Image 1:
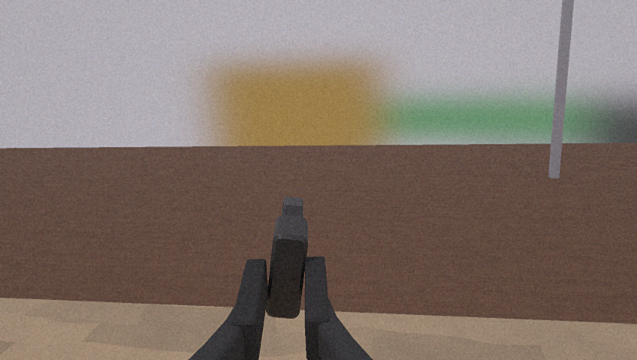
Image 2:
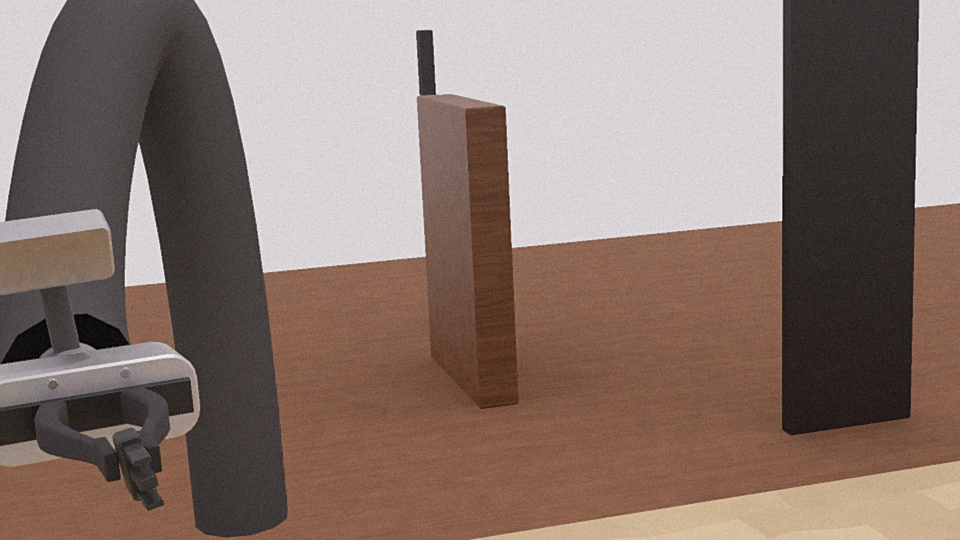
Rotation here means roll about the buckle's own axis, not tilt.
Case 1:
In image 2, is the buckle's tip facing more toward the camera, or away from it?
Toward

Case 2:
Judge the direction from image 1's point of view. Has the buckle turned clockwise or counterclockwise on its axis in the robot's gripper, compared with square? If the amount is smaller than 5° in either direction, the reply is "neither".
Clockwise

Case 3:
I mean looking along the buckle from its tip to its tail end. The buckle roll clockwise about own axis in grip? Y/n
No

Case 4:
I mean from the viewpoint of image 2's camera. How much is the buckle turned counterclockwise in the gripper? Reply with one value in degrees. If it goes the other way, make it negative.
9
